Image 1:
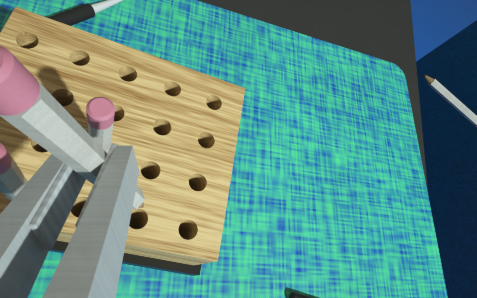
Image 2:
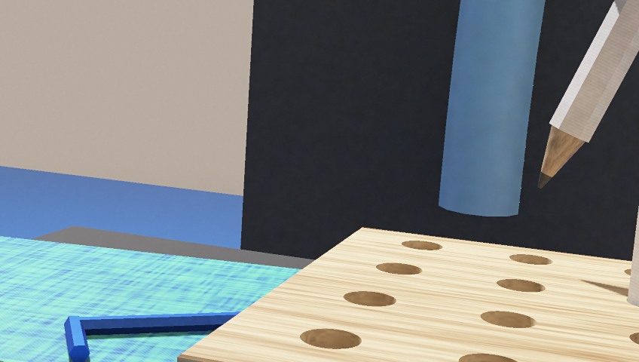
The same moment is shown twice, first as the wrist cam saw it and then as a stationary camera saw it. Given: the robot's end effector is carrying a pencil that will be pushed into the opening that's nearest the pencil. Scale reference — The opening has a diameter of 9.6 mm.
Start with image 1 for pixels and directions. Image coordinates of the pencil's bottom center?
[142, 206]
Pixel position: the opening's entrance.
[137, 218]
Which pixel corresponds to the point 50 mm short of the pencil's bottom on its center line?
[96, 166]
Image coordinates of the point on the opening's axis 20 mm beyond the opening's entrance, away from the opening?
[142, 211]
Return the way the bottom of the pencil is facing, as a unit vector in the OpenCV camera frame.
[0.00, 0.39, 0.92]
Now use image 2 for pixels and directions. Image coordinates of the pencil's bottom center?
[539, 187]
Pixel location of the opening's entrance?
[530, 259]
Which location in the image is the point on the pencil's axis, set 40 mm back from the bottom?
[630, 17]
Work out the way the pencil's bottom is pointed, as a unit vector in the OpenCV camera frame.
[-0.42, 0.88, 0.22]
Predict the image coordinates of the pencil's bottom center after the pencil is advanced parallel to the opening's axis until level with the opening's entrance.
[531, 262]
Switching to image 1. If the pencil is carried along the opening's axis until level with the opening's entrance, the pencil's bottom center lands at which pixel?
[138, 213]
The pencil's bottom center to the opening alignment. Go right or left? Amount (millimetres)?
0.0 mm
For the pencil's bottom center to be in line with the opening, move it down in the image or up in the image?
down
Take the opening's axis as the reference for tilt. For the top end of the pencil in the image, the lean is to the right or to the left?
left
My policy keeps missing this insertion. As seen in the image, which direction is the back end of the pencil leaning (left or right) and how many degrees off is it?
Left, 21.7 degrees
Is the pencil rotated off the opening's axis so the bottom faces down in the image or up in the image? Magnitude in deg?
down, 1.4°
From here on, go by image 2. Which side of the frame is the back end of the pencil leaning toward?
Right
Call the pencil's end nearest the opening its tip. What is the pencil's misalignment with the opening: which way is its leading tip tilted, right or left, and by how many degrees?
Left, 21.7 degrees
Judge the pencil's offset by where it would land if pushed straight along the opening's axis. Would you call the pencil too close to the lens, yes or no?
Yes
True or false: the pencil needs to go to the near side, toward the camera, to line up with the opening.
False
